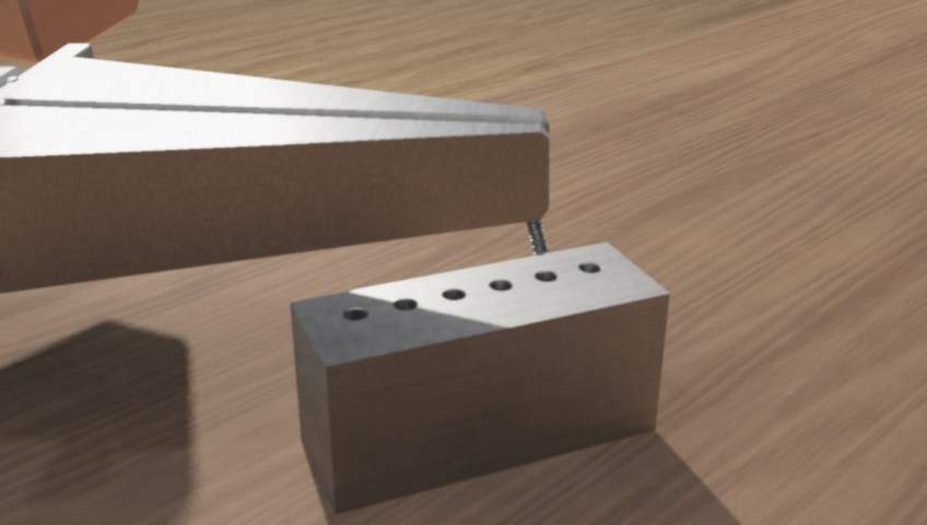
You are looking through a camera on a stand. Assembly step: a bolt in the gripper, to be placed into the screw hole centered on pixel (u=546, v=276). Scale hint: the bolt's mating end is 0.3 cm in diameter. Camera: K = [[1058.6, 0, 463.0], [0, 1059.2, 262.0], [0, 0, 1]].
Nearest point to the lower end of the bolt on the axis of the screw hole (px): (547,241)
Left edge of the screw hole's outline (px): (535,275)
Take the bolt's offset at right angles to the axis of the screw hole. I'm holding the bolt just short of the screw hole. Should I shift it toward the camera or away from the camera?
I should shift it away from the camera.
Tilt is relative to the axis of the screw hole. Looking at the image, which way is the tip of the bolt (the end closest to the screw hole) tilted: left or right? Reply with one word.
right
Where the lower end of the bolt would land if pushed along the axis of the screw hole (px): (539,287)
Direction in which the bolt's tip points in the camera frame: [0.25, 0.88, 0.42]
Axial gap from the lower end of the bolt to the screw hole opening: 0.76 cm
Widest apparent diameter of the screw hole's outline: 22 px
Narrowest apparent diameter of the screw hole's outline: 10 px
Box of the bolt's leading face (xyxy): [533, 248, 548, 256]
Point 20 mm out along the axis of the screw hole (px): (550,182)
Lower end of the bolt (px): (541,252)
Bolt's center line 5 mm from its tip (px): (535,229)
